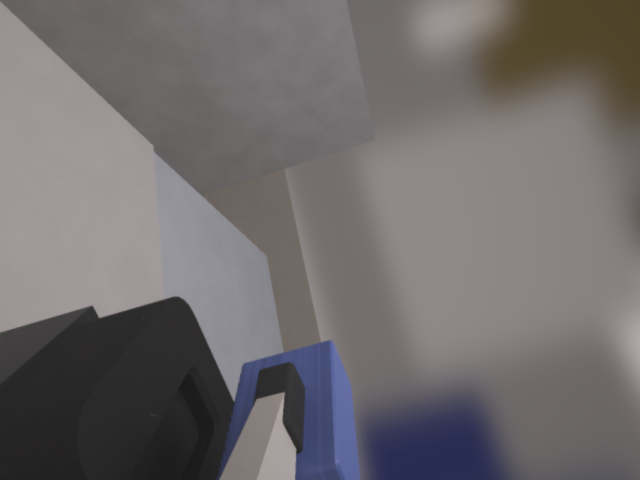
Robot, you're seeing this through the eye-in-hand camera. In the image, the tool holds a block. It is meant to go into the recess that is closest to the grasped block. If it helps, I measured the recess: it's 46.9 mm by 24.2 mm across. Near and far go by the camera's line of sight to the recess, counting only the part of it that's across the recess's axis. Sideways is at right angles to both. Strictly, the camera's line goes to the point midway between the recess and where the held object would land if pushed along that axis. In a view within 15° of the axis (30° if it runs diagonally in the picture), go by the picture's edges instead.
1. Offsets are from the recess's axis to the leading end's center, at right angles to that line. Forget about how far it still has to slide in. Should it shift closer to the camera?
No

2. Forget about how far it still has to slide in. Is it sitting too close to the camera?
Yes

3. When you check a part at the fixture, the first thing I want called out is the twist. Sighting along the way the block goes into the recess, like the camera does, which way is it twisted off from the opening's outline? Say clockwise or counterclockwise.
counterclockwise

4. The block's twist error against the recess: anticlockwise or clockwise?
The twist error is anticlockwise.

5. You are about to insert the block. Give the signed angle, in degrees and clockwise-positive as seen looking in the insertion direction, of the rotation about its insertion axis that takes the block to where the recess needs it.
+8°

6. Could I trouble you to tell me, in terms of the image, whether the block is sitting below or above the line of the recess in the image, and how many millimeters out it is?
Below, 1.2 mm

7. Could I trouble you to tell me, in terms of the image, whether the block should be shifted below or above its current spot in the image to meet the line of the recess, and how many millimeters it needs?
Above, 1.2 mm
